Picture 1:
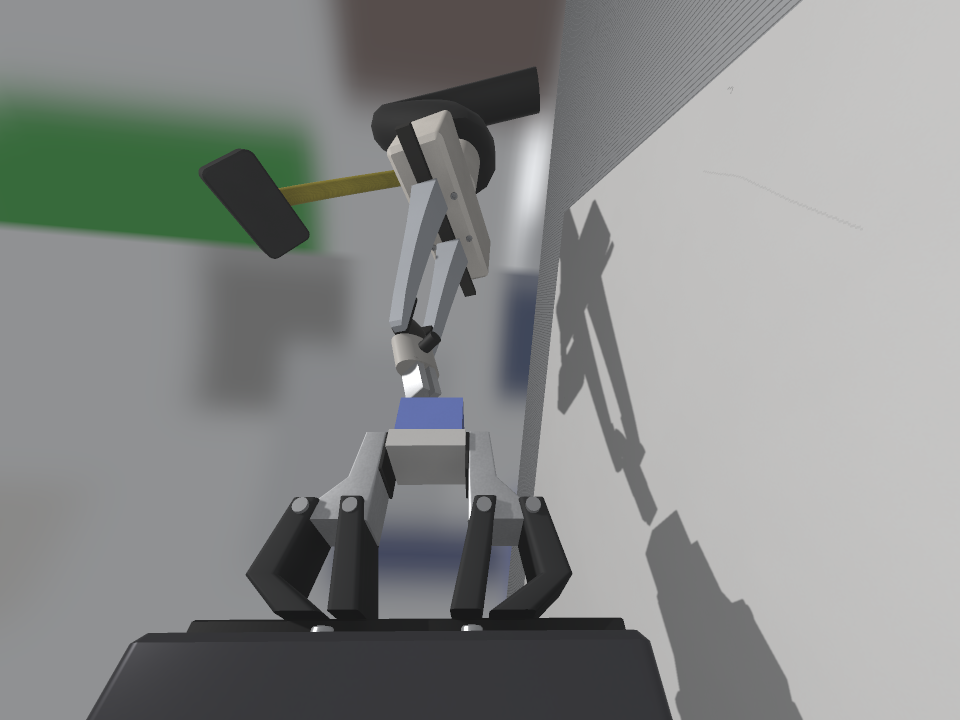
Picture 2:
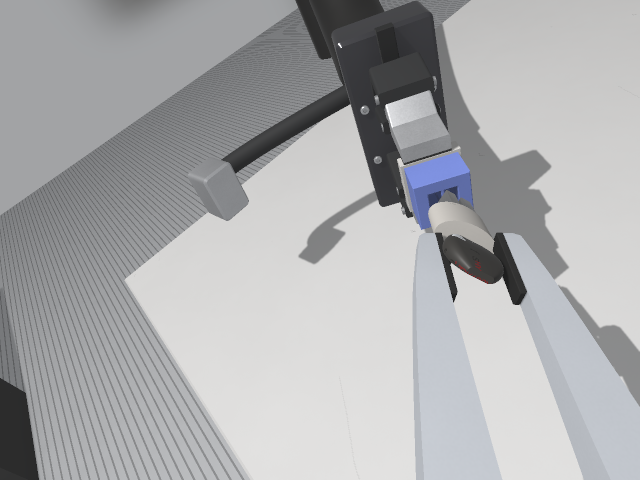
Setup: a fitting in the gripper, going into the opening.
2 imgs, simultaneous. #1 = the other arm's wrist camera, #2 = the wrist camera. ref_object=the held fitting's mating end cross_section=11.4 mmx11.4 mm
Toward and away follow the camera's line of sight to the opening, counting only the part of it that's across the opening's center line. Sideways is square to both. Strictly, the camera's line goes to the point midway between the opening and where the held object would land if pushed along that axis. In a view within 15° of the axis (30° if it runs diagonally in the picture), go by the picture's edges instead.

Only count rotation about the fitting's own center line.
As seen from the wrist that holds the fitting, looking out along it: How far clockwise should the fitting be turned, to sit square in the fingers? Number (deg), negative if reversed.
-26
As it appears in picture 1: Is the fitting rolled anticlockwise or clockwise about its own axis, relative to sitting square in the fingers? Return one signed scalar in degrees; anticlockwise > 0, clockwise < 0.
26
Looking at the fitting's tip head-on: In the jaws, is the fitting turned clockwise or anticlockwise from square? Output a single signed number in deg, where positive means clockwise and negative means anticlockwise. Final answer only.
-26
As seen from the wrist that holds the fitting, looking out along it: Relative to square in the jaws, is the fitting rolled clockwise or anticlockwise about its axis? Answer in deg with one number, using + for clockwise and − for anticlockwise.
26
